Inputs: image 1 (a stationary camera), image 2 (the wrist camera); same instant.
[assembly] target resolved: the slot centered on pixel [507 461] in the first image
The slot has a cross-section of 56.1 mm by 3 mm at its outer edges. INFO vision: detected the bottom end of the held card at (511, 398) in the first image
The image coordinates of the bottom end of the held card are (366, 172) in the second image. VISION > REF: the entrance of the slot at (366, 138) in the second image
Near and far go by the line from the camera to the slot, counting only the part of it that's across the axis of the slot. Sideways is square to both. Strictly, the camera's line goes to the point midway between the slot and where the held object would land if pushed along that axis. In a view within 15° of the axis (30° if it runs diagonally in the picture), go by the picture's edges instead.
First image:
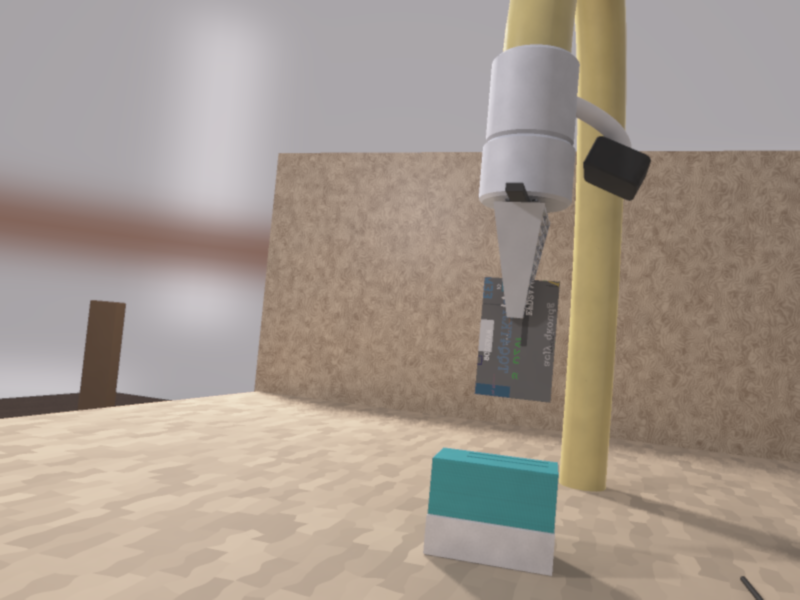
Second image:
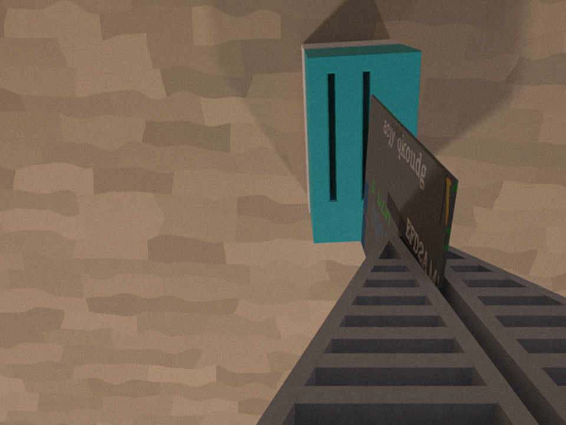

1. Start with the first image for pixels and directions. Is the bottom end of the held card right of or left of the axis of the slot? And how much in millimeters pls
0.4 mm left
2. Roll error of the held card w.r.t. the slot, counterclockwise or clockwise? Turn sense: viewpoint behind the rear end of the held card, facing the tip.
Clockwise
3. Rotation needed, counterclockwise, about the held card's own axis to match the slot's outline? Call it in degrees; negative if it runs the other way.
3
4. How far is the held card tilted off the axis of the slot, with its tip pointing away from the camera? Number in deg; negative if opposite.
0
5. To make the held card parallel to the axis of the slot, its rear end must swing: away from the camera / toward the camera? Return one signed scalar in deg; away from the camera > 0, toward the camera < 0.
0
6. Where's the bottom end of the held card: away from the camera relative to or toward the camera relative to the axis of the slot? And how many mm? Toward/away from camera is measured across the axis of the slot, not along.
6.4 mm away
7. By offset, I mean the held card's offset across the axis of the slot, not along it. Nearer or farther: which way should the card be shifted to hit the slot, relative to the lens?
Nearer
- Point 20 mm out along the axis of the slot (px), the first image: (509, 432)
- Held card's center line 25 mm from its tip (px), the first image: (514, 363)
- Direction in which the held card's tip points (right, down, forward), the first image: [-0.09, 0.99, -0.05]
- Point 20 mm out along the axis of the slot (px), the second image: (373, 151)
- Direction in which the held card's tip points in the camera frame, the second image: [0.00, -0.40, 0.92]
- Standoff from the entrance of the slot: 43.8 mm
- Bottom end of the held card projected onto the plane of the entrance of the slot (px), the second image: (351, 141)
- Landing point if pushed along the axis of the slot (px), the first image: (506, 459)
